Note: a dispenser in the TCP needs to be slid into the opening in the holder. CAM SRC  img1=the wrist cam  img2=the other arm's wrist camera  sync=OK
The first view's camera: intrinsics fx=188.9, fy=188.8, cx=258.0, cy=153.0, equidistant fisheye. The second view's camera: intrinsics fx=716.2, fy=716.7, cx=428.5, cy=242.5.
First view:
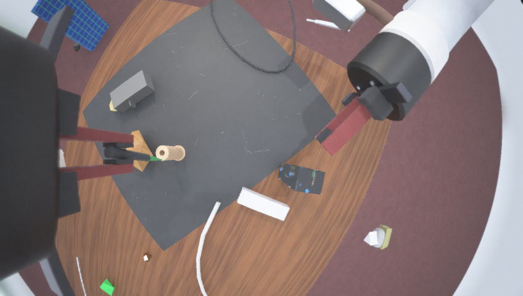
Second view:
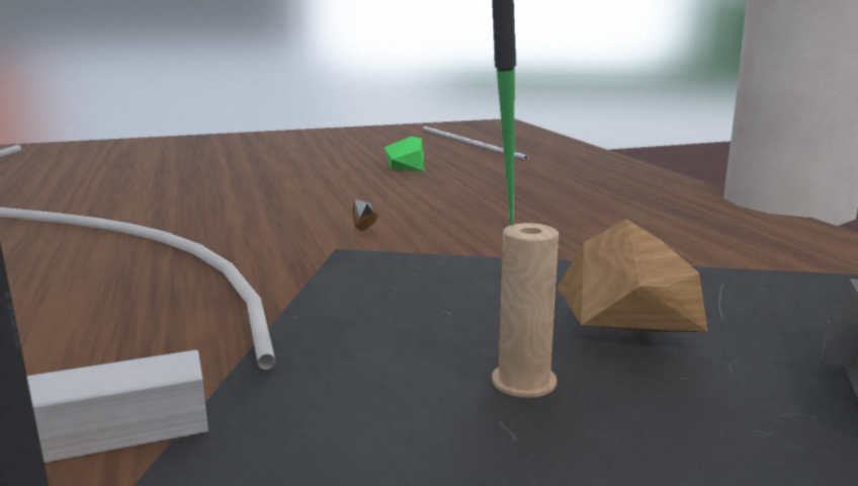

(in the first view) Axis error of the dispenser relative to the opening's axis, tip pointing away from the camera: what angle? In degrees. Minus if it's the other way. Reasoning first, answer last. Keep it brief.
If it were straight, the dispenser would be seen about 26° from end-on
It's seen about 15° from end-on
Its tail end leans 26 - 15 = 11° toward the camera, so its tip points away from the camera
So: 11

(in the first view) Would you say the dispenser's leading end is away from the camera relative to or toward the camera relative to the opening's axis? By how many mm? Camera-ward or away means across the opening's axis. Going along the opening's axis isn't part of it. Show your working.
The first view: tip at (162, 159), opening at (162, 153)
The second view: tip at (511, 224), opening at (530, 230)
Let g be the gap along the axis, d the offset away from the first view's camera, and s the offset downward in the first view
s ≈ 7.2 mm
In the first view it looks 0.1 mm out along the axis: 0.44 g + 0.9 d - 0.03 s = 0.1
In the second view it looks 1.5 mm out along the axis: 0.96 g + 0.24 d + 0.17 s = 1.5
Solving: g = 0.2 mm, d = 0.2 mm
So: 0.2 mm away

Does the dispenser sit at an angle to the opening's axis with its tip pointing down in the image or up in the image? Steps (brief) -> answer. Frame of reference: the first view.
Tip at (162, 159)
50 mm back along its center line: (146, 157)
If it were straight, that would be at (137, 161)
The difference has a component of 3.7 px up in the image
At about 1.22 px/mm, that's 3.7 / 1.22 = 3.0 mm
Its tail end leans asin(3.0 / 50) = 3° that way, so its tip points down in the image
So: down
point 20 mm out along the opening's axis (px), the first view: (153, 152)
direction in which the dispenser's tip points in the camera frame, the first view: [-0.24, 0.07, 0.97]
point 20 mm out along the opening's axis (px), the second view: (533, 164)
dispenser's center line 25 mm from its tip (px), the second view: (508, 147)
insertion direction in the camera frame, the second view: [0.00, 0.95, 0.31]
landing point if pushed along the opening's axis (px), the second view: (511, 225)
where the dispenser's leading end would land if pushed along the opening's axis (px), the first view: (162, 159)

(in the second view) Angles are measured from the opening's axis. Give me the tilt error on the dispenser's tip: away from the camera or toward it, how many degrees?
Away from the camera, 11°

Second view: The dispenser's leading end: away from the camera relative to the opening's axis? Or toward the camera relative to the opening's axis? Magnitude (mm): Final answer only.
4.5 mm away

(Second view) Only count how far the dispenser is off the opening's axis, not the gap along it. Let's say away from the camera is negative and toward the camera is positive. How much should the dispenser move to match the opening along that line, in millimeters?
+4.5 mm
